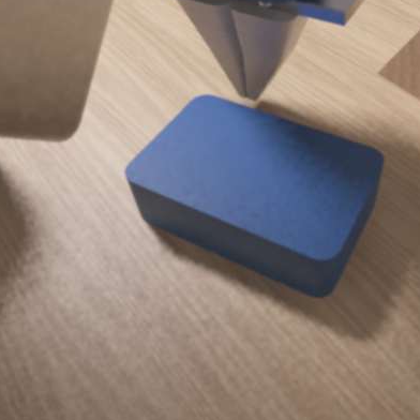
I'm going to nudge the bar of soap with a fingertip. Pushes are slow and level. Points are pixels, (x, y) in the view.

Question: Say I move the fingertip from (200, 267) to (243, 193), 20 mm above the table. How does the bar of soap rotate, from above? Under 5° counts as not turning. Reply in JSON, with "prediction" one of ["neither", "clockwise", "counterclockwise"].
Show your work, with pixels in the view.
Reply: In the view, it goes mostly up.
The center of mass is at (256, 185). Projected to the push's height, it's at (255, 171).
The push's line passes through the center of mass.
Pushing up, through the center of mass, slides it with almost no turn.
Answer: {"prediction": "neither"}
